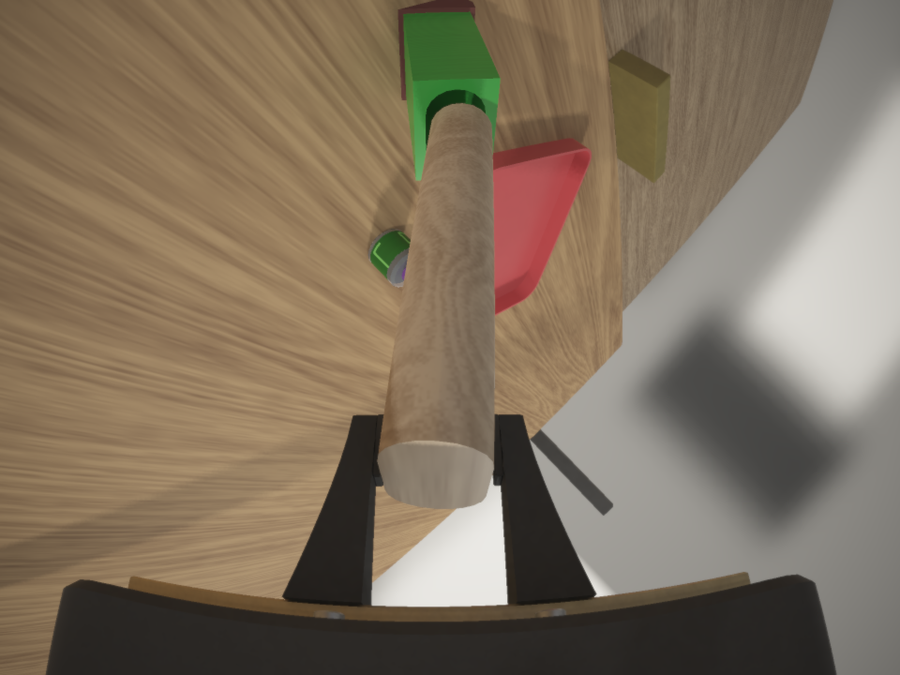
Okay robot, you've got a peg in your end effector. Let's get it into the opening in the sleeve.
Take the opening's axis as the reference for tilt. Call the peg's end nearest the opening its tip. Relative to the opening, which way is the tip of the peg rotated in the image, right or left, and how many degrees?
Right, 9 degrees
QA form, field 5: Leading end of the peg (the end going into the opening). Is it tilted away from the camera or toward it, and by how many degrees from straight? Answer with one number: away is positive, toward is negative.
7°
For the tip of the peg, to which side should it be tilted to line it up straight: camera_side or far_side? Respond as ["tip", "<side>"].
["tip", "camera_side"]
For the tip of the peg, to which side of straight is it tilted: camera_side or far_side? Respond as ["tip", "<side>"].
["tip", "far_side"]
